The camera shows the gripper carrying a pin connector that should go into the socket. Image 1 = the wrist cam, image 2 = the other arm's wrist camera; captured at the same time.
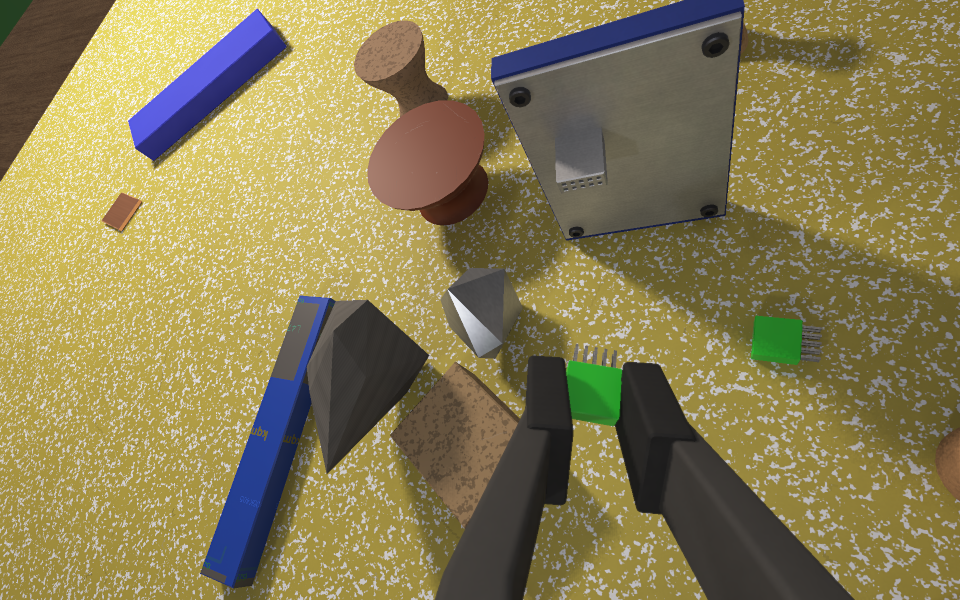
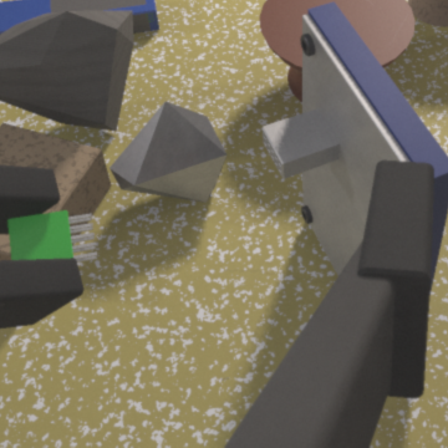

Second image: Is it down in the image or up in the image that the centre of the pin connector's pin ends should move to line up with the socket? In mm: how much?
5.0 mm up

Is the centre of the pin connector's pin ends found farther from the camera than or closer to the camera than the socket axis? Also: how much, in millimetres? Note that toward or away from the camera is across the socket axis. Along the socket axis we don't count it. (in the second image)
6.5 mm farther

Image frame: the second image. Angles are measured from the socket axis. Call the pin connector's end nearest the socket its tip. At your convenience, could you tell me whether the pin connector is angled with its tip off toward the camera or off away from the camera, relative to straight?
Away

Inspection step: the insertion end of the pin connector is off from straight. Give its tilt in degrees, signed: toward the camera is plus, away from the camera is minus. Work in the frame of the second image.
-4°

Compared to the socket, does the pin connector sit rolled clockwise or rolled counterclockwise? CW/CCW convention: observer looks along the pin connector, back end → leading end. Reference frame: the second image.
Clockwise

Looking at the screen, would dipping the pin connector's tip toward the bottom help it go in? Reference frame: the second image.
No

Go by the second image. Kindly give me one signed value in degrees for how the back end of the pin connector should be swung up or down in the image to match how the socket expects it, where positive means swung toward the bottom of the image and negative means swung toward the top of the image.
+11°

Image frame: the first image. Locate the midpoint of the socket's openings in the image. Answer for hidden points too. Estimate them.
[582, 183]

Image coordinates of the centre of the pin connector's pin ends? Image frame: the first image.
[595, 349]

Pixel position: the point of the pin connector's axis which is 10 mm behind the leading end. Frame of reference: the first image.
[592, 384]

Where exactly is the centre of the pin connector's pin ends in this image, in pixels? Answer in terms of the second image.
[93, 236]

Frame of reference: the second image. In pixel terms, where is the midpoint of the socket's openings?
[272, 152]

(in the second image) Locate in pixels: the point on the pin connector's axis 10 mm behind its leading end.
[51, 243]

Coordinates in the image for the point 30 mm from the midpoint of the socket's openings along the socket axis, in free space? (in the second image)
[162, 191]

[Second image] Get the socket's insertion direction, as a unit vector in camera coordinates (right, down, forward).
[0.89, -0.29, 0.35]

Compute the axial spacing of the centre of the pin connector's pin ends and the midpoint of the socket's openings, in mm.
48.6

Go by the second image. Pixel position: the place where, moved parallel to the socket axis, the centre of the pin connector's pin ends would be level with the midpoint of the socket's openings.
[273, 172]

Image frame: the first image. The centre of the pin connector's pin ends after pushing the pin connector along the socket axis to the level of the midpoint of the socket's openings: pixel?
[587, 199]
